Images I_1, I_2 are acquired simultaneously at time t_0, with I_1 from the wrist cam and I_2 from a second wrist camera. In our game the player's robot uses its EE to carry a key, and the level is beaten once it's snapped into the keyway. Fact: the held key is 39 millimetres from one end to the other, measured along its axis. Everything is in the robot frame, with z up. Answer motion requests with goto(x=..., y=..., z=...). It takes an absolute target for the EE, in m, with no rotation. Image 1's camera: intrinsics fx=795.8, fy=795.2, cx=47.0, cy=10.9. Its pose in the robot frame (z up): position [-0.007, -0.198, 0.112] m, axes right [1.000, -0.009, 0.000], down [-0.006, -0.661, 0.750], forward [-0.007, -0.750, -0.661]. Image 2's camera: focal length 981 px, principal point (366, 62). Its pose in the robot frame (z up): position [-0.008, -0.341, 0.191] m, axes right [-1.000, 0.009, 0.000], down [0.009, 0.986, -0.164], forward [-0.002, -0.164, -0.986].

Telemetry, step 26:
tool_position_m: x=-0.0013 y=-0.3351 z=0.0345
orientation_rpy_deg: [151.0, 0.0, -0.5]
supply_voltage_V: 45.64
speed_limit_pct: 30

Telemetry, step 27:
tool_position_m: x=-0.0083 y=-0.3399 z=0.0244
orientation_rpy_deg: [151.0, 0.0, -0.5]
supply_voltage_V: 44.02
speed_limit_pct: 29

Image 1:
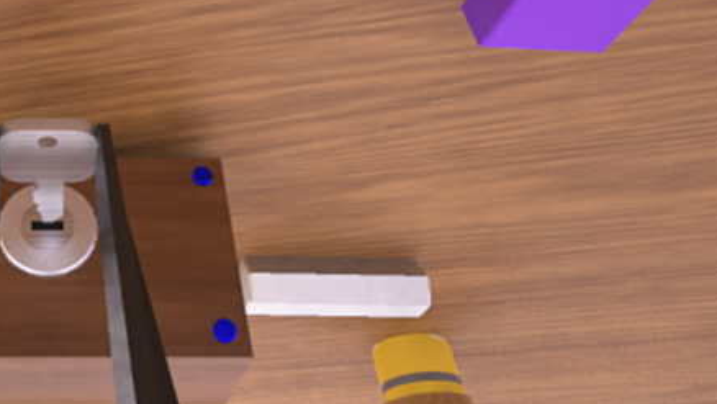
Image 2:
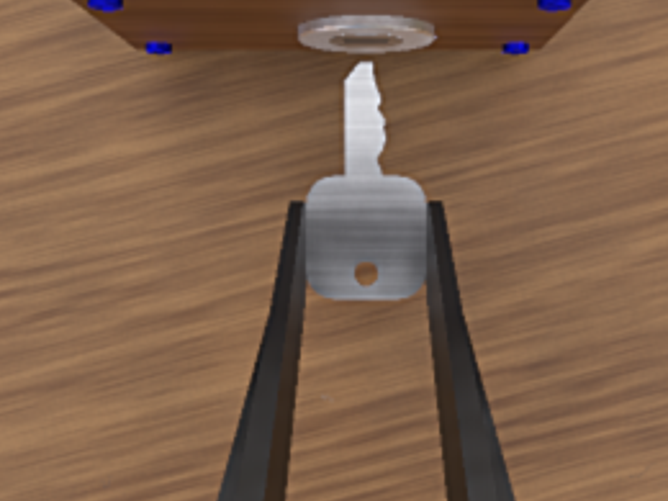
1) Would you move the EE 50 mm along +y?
goto(x=-0.0083, y=-0.2899, z=0.0244)
